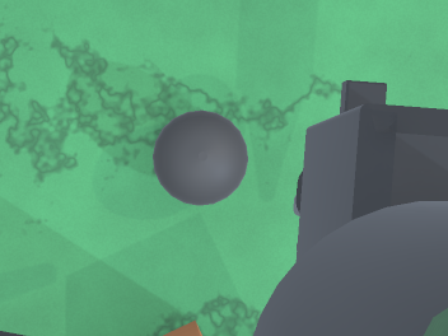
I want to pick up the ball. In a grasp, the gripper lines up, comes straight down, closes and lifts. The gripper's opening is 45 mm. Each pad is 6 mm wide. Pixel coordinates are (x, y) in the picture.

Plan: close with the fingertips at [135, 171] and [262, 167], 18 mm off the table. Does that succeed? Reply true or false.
true
